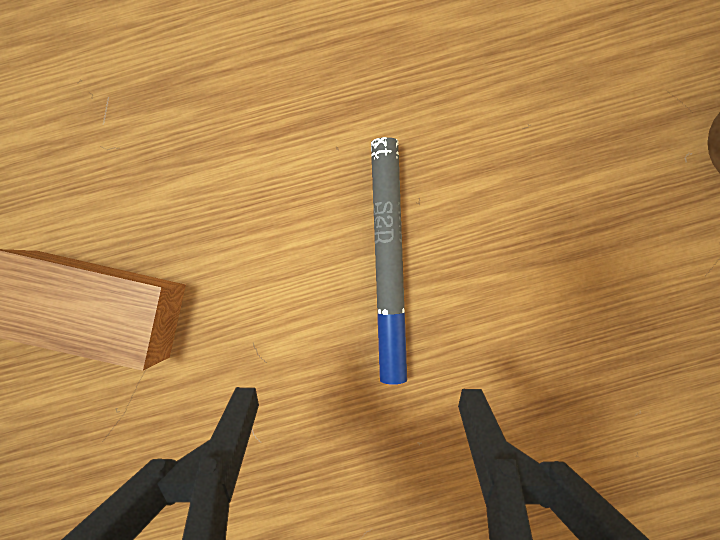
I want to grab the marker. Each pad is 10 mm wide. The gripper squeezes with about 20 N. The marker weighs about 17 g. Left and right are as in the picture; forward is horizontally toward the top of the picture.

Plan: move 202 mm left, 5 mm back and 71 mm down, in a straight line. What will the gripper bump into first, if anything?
The block

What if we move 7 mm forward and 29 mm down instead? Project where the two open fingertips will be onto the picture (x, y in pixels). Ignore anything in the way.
[275, 358] and [442, 359]

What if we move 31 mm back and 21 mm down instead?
[271, 450] and [446, 451]
